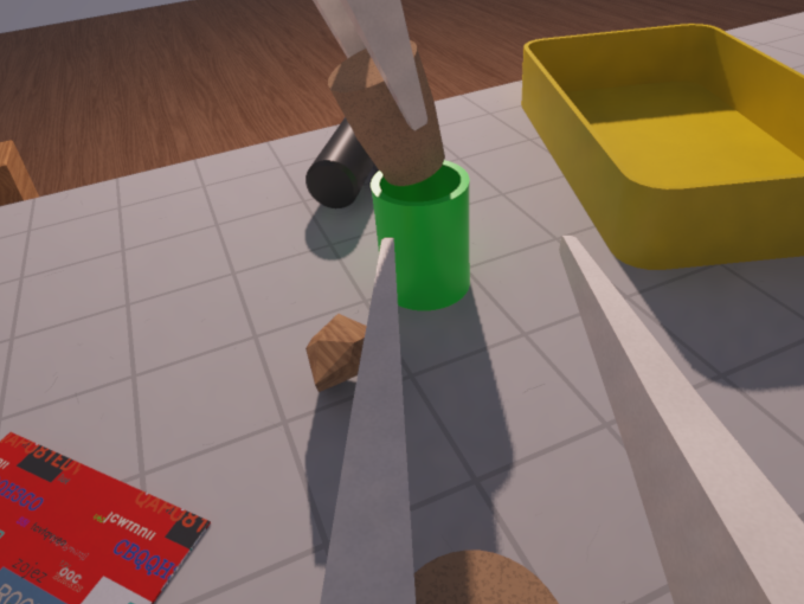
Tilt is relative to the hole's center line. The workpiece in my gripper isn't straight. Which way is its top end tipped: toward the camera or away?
Toward the camera.
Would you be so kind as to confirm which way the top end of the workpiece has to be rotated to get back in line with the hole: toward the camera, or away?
Away
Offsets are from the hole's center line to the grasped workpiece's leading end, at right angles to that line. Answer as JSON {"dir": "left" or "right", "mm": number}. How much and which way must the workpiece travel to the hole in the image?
{"dir": "right", "mm": 1.7}
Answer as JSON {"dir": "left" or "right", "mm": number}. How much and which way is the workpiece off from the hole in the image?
{"dir": "left", "mm": 1.7}
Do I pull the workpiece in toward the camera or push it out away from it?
Pull it in toward the camera, 3.6 mm.
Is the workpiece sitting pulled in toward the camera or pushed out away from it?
Pushed out away from the camera, 3.6 mm.
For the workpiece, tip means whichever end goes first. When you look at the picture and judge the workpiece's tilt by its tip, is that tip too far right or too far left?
The tip is too far right.
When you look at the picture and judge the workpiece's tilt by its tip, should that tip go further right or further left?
The tip should go further left.
